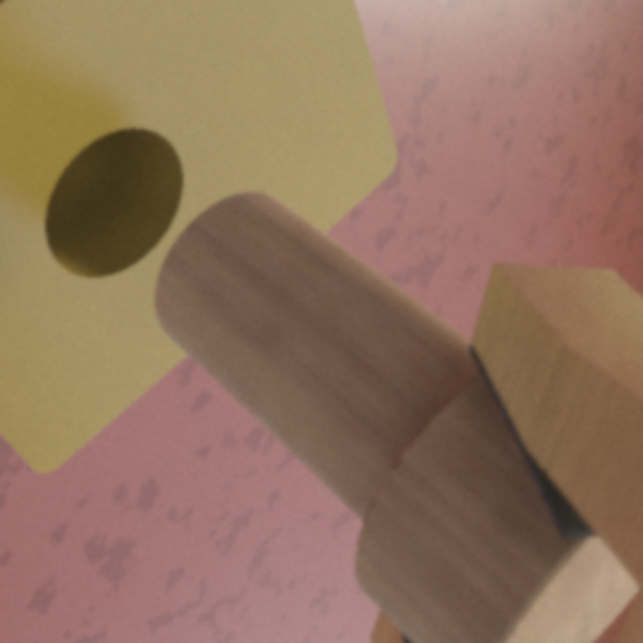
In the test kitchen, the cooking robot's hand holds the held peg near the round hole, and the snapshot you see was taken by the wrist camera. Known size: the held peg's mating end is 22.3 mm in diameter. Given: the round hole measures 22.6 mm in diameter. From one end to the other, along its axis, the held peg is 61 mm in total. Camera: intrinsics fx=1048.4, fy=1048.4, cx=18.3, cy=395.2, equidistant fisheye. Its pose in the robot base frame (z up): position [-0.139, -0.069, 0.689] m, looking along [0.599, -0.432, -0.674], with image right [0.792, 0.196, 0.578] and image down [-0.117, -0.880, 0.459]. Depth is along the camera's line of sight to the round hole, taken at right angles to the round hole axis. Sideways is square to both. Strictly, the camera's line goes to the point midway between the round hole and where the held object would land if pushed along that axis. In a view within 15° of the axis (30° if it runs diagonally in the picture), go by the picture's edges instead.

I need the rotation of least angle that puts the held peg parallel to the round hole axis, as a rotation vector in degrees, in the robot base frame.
[-1, 1, 0]
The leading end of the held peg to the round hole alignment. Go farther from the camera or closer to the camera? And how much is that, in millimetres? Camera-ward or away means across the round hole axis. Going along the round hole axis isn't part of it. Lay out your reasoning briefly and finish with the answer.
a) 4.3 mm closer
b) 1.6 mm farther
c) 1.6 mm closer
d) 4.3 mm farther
Tip at (227, 271), round hole at (116, 204)
Gap along the axis ≈ 18.8 mm
Pushed straight in, it lands at (142, 207)
Its miss has a component of 22.4 px farther from the camera
Scale that way ≈ 5.23 px/mm
Offset = 22.4 / 5.23 = 4.3 mm
Answer: a
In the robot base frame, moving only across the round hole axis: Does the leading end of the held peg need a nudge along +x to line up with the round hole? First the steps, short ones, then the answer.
Move down in the image ≈ 1.9 mm, along [-0.44, -0.89, -0.12]
Move farther from the camera ≈ -4.3 mm, along [0.90, -0.44, 0.04]
x: 1.9 × -0.44 + -4.3 × 0.9 = -4.7 mm
Answer: No
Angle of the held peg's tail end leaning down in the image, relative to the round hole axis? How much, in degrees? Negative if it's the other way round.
1
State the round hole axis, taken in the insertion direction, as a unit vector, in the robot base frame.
[0.09, 0.09, -0.99]
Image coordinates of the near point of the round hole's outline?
(65, 167)
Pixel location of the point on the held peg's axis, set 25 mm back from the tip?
(359, 381)
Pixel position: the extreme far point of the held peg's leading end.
(268, 303)
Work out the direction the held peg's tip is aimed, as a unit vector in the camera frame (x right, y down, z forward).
[-0.47, -0.56, 0.68]
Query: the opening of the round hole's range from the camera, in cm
14.3 cm
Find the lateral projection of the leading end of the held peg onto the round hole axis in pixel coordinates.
(200, 269)
